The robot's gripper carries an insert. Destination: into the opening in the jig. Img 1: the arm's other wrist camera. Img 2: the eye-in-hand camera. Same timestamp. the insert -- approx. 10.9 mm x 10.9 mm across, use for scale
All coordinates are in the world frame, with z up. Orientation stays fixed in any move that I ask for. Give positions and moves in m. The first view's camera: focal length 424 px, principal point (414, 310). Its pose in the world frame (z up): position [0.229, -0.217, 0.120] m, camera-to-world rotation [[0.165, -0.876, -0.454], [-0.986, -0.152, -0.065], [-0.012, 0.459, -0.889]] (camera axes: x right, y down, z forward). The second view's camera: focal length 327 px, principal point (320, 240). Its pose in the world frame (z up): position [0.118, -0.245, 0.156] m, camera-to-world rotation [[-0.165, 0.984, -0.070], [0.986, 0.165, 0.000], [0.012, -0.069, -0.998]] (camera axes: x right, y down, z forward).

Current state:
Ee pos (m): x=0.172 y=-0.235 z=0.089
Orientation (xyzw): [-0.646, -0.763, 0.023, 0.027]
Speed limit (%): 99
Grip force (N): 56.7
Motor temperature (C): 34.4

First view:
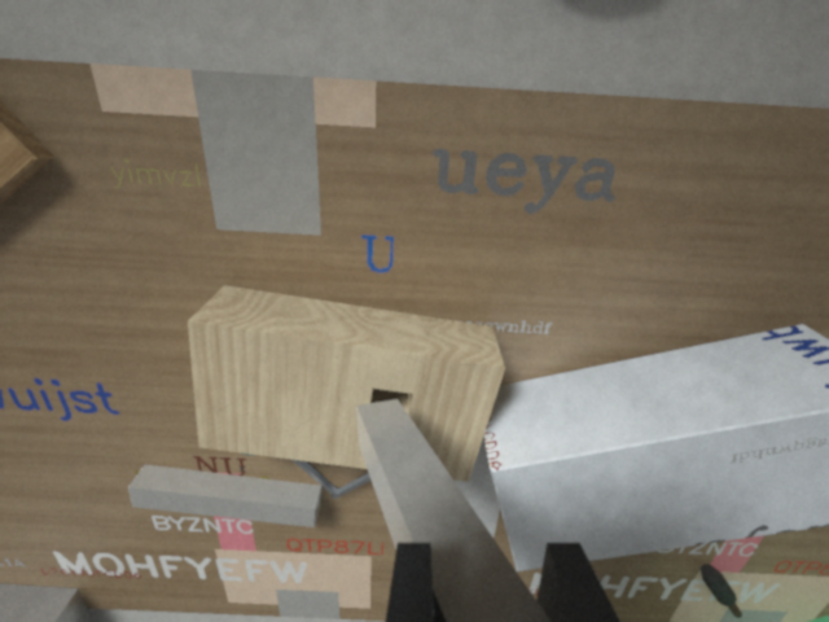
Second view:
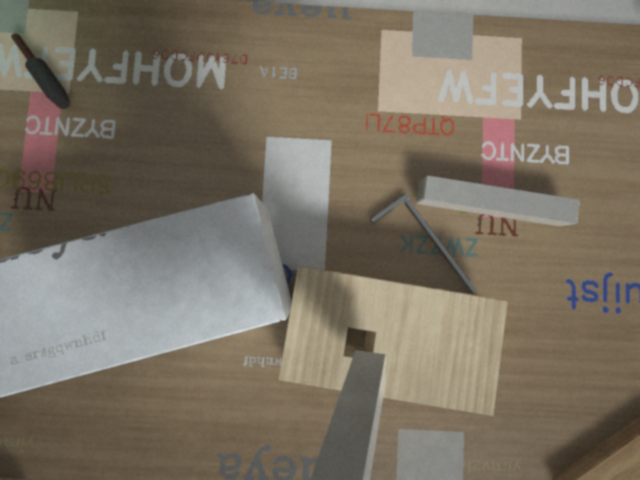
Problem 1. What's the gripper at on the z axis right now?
0.089 m

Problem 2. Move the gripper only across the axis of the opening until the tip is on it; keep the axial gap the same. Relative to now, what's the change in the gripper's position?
x=-0.004 y=-0.003 z=0.000
